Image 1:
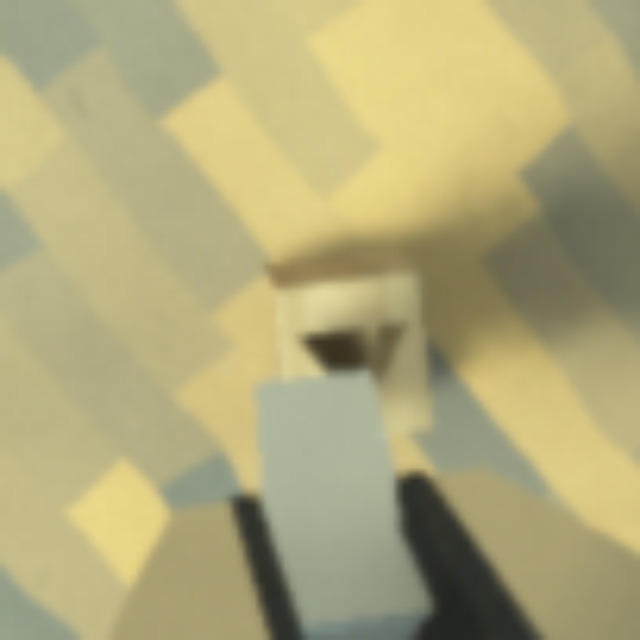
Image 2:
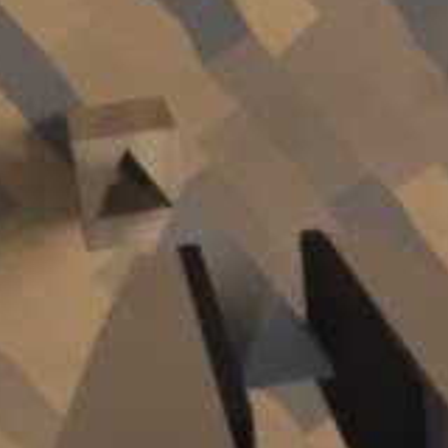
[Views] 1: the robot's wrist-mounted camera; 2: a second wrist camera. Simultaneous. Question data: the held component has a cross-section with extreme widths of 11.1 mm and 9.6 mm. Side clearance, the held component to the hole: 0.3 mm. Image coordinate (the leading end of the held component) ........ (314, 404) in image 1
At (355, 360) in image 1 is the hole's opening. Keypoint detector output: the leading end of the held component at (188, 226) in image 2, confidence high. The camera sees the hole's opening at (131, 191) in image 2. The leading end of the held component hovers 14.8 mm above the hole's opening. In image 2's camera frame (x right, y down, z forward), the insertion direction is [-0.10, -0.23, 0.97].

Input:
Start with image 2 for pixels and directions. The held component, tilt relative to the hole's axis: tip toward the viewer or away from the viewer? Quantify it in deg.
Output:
away, 8°
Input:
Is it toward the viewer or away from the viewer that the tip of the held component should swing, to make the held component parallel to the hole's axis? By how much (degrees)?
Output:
toward, 8°
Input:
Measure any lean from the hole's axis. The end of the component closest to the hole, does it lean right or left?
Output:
It leans left.
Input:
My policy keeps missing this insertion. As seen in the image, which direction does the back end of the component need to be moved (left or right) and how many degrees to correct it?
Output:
Left, 5 degrees
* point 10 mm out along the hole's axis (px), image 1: (368, 383)
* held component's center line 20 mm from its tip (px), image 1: (329, 501)
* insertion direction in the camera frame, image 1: [0.01, -0.12, 0.99]
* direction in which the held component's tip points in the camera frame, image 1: [0.04, -0.27, 0.96]
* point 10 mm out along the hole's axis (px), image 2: (140, 219)
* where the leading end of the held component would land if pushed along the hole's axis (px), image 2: (171, 184)
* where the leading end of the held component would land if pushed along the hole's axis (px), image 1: (300, 368)
